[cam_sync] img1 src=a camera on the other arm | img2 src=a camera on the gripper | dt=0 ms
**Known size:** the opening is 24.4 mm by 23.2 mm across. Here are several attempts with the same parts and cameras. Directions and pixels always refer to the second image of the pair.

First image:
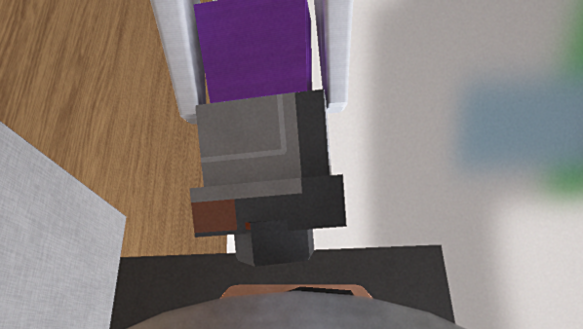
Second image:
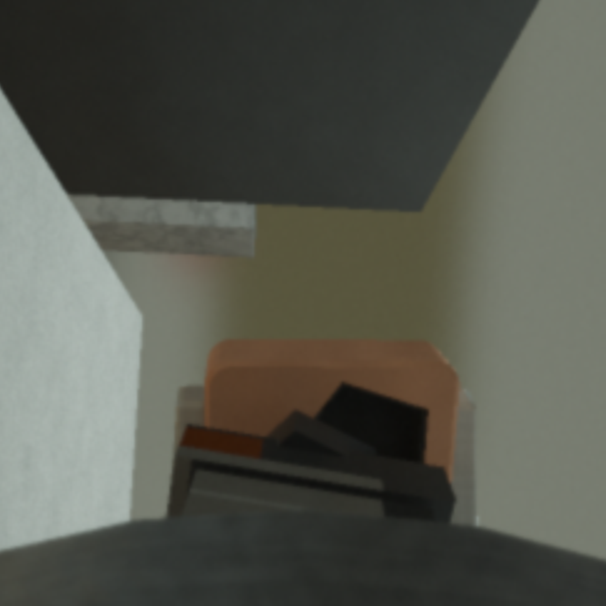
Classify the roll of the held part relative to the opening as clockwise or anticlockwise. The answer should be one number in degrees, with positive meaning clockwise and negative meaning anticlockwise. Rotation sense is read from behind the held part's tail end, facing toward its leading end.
8
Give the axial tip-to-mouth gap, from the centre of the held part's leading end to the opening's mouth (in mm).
12 mm

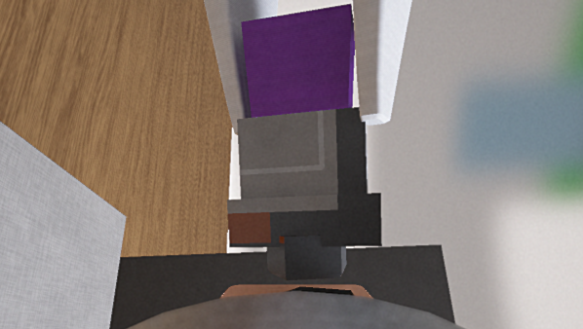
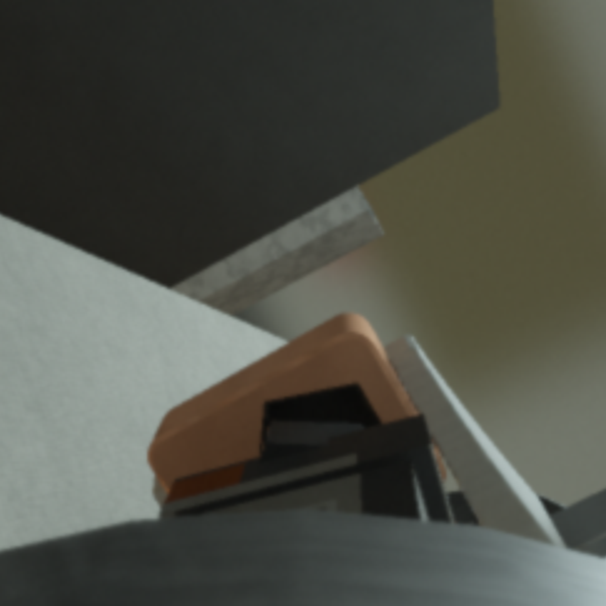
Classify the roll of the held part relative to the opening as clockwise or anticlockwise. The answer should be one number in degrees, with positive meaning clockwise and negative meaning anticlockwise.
13
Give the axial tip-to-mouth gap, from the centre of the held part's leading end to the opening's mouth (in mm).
7 mm

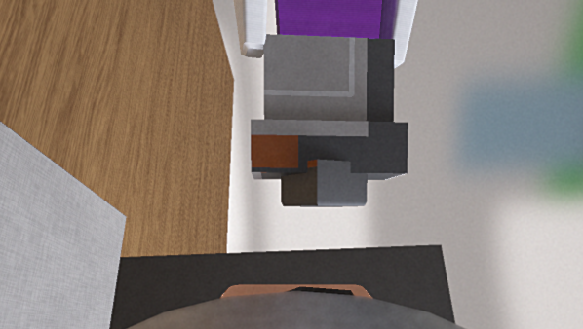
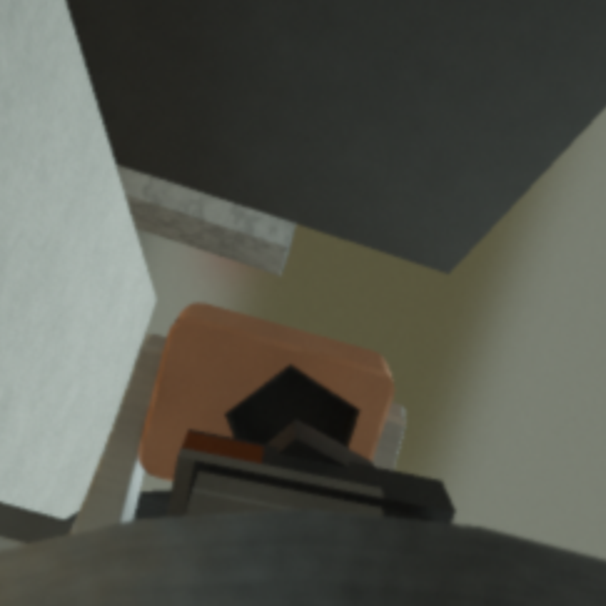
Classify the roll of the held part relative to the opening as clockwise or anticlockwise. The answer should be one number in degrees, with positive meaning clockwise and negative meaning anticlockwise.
-4
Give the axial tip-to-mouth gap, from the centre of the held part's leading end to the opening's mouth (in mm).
26 mm
